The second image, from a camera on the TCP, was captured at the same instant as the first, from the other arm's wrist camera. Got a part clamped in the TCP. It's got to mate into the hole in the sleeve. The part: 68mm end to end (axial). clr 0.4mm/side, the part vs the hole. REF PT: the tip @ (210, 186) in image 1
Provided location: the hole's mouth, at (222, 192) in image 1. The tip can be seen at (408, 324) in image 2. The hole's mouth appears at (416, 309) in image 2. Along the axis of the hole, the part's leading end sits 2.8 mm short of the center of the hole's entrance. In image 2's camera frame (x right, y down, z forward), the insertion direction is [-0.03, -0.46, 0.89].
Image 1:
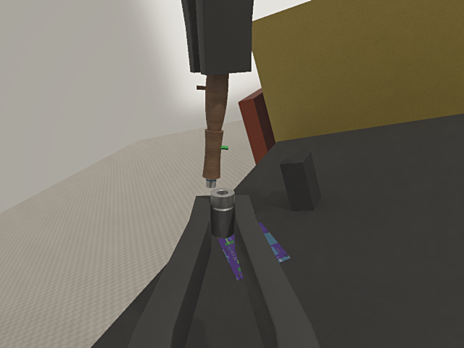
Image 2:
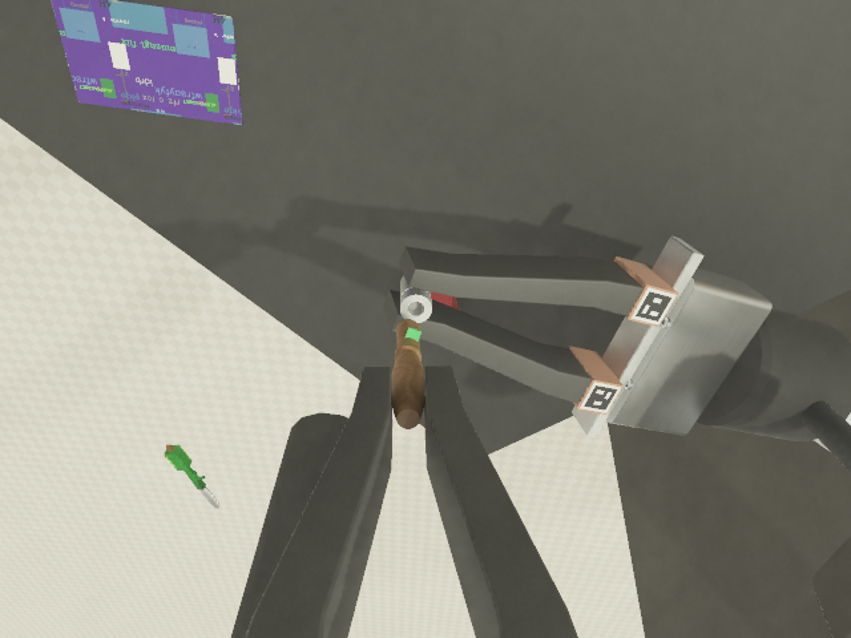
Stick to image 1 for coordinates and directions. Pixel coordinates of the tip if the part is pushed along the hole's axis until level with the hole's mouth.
(210, 191)
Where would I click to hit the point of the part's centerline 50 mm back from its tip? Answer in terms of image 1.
(217, 85)
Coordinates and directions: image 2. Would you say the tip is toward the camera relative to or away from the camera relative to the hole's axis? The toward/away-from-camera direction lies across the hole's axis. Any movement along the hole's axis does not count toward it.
Away
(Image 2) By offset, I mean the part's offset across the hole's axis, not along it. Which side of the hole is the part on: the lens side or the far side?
the far side
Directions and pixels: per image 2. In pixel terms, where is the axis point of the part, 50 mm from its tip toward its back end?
(408, 388)
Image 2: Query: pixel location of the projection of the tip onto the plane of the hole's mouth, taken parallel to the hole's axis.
(407, 321)
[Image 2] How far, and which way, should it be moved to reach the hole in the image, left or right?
3.3 mm right
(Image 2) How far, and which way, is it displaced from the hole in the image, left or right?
3.3 mm left
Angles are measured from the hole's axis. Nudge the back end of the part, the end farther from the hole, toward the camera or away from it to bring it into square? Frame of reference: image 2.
Away from it
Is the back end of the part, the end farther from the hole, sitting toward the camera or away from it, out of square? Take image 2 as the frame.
Toward the camera
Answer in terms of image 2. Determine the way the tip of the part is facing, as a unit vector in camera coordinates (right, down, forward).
[-0.03, -0.38, 0.92]
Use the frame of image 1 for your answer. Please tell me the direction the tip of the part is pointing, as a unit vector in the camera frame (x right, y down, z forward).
[-0.08, 0.95, 0.30]
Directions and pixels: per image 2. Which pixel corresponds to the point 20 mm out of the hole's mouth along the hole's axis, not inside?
(417, 334)
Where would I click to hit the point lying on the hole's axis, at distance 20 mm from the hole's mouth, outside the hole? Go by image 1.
(222, 154)
